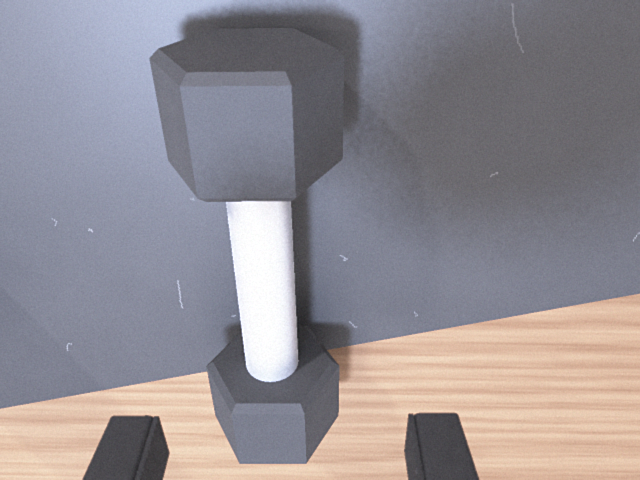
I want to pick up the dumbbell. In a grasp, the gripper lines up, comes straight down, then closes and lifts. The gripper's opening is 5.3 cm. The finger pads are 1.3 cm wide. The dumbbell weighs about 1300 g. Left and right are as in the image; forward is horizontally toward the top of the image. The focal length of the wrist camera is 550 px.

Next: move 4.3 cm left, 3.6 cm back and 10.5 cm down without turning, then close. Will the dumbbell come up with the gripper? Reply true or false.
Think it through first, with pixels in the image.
Open fingertips: [134, 269] and [262, 268]
Their height above the table: 2.3 cm
Way in: a finger hits the dumbbell at [261, 279].
Answer: false

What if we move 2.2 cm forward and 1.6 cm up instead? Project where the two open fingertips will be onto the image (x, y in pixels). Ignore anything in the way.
[123, 432] and [428, 429]

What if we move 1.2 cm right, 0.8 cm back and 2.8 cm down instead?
[237, 361] and [433, 359]

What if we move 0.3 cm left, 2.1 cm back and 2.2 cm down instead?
[185, 413] and [378, 411]

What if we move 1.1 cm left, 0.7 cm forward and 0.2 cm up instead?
[104, 422] and [355, 419]
